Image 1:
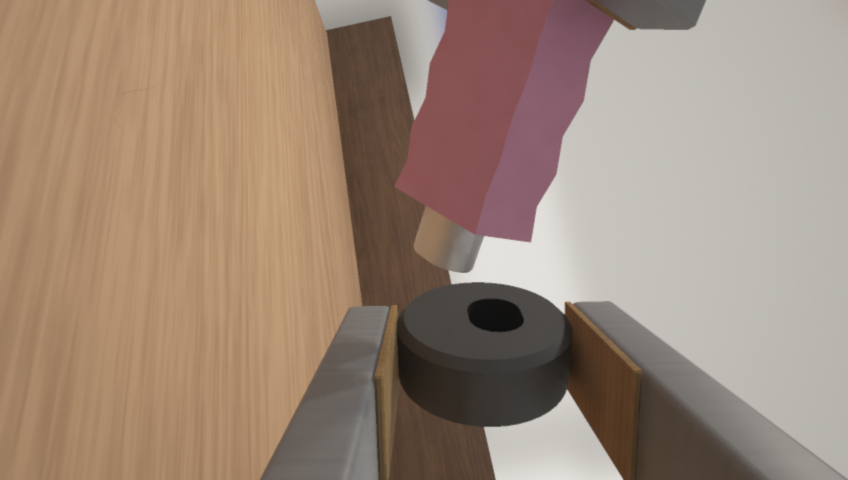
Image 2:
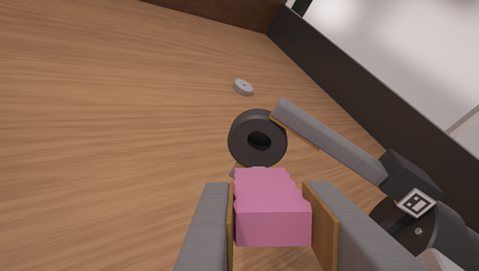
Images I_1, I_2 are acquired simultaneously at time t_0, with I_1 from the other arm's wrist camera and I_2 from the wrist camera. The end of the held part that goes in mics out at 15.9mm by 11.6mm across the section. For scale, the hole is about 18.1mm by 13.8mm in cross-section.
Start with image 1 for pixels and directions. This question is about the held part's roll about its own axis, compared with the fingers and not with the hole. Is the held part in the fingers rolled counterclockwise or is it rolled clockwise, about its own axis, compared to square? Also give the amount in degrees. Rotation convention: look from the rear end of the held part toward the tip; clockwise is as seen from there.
0°

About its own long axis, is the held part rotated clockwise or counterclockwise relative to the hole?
Counterclockwise

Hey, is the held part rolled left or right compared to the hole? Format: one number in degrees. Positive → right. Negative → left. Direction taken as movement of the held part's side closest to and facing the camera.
32

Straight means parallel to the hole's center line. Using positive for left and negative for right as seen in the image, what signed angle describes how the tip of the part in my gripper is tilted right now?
18°

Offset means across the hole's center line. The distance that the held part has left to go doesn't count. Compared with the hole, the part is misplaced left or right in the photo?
Left

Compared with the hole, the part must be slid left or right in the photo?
Right

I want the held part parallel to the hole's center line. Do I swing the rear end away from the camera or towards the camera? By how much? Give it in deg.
Towards, 6°

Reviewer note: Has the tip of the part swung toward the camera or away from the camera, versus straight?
The tip has swung 6° toward the camera.

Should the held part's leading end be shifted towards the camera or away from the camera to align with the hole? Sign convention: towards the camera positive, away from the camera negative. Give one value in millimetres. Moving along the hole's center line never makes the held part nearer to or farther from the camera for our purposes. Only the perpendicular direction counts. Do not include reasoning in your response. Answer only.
-10
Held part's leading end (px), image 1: [442, 258]
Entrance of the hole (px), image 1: [494, 314]
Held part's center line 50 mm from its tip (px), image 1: [516, 30]
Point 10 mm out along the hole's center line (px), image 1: [495, 278]
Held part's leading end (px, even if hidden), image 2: [258, 174]
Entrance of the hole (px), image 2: [259, 141]
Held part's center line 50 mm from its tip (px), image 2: [266, 203]
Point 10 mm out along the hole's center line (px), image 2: [258, 147]
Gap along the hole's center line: 19 mm
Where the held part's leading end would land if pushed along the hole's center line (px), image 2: [258, 160]
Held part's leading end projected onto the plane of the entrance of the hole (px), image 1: [442, 332]
